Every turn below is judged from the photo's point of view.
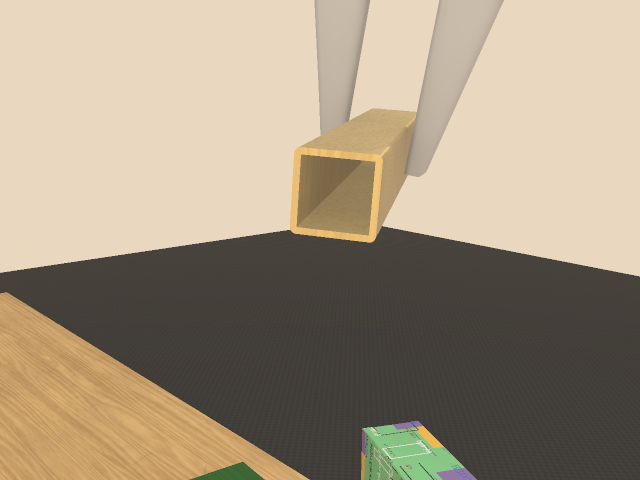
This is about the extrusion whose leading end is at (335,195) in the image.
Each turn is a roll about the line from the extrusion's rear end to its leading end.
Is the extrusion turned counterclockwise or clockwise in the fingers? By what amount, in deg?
Counterclockwise, 6°
